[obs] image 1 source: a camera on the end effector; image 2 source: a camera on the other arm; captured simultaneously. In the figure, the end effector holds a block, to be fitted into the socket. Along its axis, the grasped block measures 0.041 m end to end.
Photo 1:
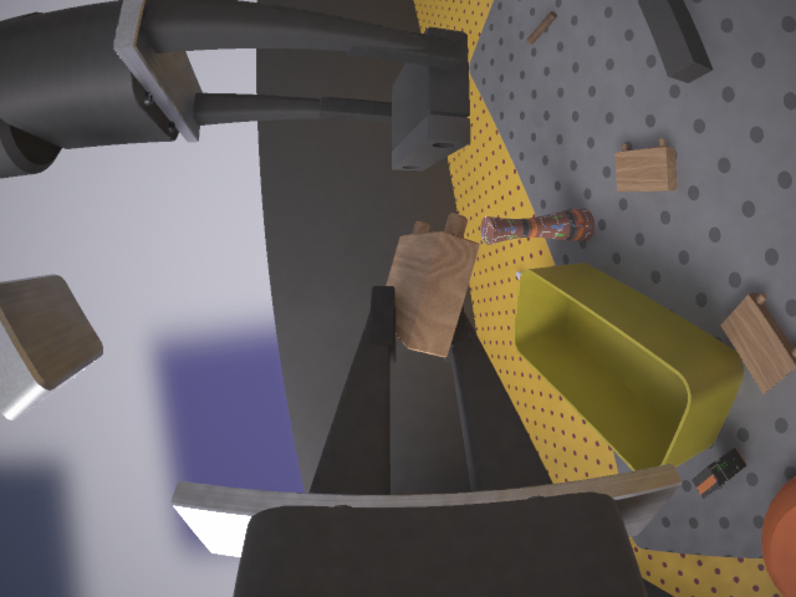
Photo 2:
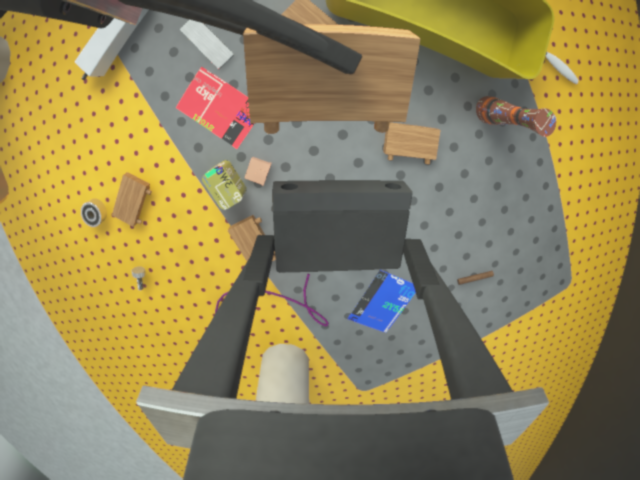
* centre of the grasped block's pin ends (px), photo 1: (438,219)
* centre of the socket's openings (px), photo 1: (424,157)
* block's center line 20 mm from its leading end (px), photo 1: (422,274)
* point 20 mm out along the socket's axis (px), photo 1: (424,211)
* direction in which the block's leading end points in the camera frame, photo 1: [0.28, -0.96, -0.07]
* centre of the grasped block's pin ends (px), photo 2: (327,129)
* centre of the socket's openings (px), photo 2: (342,186)
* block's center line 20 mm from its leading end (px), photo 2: (329,82)
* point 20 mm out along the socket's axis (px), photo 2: (344,139)
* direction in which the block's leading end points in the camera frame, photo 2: [-0.03, 0.68, 0.73]
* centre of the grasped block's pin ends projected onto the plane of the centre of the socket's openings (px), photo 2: (326,183)
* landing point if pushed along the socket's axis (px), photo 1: (438,155)

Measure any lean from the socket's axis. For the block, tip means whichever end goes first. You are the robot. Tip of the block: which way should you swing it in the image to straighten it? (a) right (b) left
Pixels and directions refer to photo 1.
b

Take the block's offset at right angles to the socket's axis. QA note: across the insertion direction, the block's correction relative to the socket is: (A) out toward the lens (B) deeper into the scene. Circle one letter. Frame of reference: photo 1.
B

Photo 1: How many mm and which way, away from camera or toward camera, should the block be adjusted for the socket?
5.3 mm away from the camera.

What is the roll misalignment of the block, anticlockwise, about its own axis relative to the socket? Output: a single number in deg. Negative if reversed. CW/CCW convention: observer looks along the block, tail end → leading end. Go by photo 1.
1.2

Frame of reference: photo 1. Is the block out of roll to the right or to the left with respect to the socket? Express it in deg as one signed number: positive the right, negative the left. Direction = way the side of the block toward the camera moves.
-1.2

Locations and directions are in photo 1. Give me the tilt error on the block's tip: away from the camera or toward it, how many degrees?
Away from the camera, 5.1°

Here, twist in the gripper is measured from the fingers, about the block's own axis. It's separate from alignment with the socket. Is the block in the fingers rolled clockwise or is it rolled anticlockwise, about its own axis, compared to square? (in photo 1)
clockwise

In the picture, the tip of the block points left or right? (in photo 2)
left

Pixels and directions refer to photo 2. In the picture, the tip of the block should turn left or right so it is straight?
right
